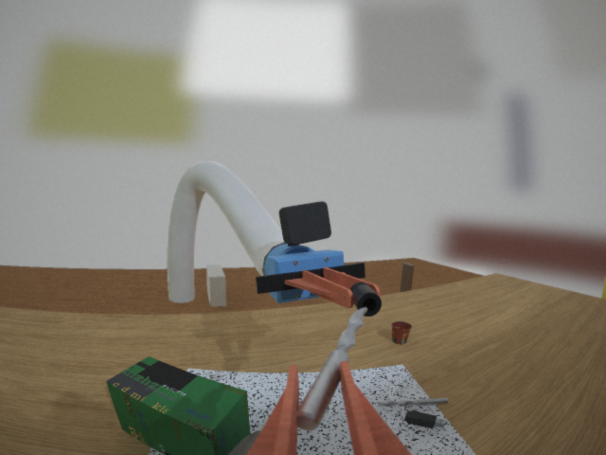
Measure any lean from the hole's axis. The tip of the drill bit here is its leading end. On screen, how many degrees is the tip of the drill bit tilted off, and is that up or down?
6°, up
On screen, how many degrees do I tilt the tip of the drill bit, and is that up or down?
6°, down
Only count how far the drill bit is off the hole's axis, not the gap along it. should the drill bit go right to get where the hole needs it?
yes
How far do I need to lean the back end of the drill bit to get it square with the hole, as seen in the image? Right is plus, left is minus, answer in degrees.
20°
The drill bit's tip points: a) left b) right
b
